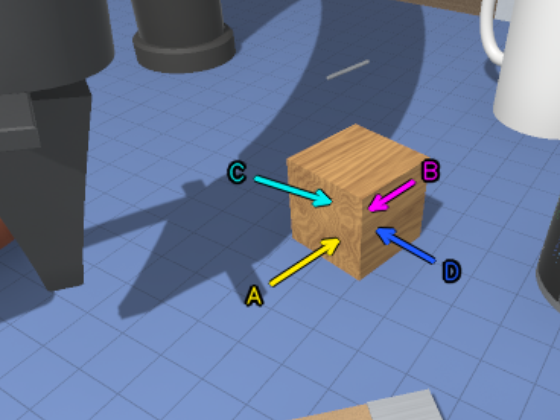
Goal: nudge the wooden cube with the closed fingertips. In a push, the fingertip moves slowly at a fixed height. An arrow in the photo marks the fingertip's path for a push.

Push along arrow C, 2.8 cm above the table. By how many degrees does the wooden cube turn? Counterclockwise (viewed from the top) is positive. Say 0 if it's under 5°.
17
